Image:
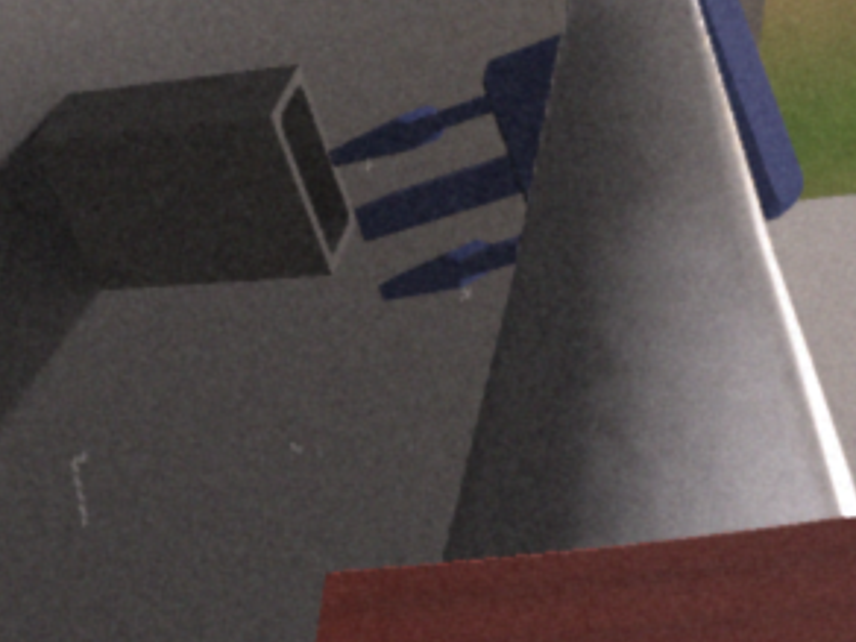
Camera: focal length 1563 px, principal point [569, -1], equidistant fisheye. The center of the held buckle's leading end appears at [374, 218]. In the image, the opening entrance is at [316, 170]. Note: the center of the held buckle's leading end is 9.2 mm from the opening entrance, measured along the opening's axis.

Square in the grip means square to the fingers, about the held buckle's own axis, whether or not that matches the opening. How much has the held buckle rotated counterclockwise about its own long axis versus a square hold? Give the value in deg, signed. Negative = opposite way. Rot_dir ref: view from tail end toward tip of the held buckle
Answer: -25

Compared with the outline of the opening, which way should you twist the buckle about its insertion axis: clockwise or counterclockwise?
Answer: Twist it counterclockwise.

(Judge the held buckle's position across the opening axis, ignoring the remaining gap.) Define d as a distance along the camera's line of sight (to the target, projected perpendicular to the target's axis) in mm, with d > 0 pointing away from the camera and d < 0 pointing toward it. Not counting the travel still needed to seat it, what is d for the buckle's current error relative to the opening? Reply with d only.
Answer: -7.6

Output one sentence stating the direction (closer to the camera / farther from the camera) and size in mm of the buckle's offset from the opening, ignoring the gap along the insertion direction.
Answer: The buckle is 7.6 mm closer to the camera.

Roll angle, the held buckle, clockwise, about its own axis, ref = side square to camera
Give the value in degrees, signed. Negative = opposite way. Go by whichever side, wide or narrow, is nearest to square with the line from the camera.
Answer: -4

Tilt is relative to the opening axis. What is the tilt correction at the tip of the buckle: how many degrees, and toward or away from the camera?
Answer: 14° toward the camera

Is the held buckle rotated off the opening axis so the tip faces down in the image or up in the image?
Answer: down

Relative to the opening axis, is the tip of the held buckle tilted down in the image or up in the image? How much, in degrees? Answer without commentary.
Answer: 11 degrees down
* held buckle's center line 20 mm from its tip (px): [540, 164]
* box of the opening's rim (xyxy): [278, 79, 350, 259]
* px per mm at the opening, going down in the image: 9.4
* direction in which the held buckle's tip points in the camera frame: [-0.84, 0.32, 0.44]
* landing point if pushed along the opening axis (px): [291, 225]
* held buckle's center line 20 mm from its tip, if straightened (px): [567, 199]
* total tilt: 17 degrees
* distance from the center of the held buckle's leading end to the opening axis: 9.4 mm
